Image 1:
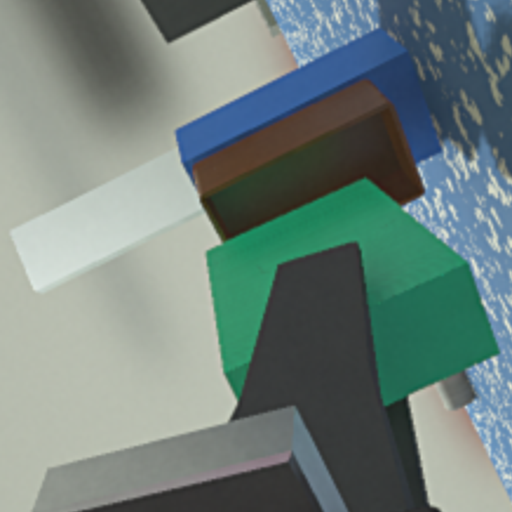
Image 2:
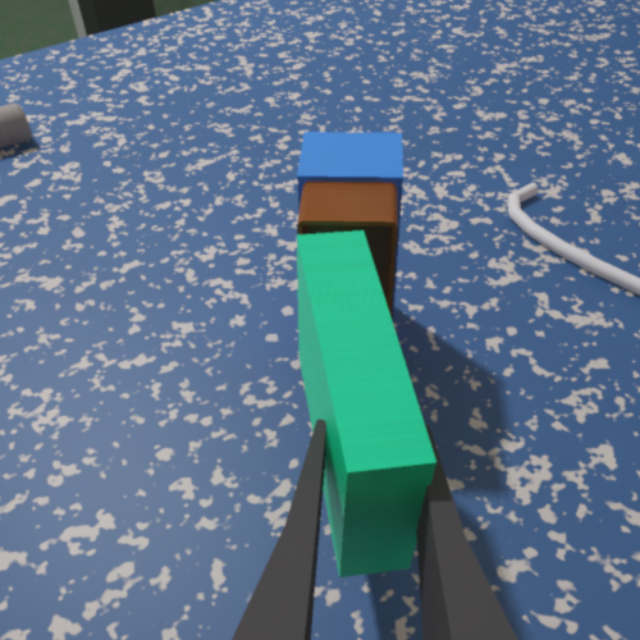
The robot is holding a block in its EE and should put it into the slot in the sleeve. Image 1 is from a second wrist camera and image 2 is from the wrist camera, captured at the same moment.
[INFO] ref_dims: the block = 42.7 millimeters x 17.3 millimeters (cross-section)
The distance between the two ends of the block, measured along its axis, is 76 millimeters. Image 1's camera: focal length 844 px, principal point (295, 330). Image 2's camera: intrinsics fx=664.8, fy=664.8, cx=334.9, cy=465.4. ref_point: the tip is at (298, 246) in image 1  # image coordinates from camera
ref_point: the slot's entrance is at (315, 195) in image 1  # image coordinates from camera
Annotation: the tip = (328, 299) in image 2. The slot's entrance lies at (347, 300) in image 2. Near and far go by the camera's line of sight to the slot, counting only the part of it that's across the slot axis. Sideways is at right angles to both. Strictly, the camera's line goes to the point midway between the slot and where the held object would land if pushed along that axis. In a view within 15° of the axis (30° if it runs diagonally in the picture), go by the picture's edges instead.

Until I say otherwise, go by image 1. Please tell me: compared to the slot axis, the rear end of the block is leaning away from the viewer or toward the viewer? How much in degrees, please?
Toward, 12°
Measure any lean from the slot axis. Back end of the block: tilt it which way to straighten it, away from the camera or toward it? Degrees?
Away from the camera, 12°
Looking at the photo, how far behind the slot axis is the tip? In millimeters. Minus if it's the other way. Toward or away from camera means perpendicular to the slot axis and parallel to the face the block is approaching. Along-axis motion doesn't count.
4.8
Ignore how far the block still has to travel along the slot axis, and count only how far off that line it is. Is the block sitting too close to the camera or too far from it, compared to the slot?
Too far
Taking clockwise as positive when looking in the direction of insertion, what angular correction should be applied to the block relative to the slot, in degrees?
-2°
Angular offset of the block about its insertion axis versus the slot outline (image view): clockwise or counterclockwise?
clockwise
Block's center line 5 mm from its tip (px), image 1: (301, 251)
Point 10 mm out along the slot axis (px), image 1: (323, 211)
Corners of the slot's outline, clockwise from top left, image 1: (203, 198), (389, 107), (420, 192), (246, 277)
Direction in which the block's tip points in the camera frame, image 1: [-0.14, -0.34, 0.93]
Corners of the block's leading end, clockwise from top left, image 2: (296, 235), (363, 230), (354, 352), (299, 357)
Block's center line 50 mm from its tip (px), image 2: (360, 435)
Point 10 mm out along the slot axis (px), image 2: (345, 322)
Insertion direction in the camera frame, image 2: [0.05, -0.78, 0.62]
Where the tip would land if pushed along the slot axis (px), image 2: (330, 275)
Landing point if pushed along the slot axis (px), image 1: (290, 226)
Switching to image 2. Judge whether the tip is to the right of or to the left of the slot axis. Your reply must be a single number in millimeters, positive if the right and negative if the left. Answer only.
-5.5
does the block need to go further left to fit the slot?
no
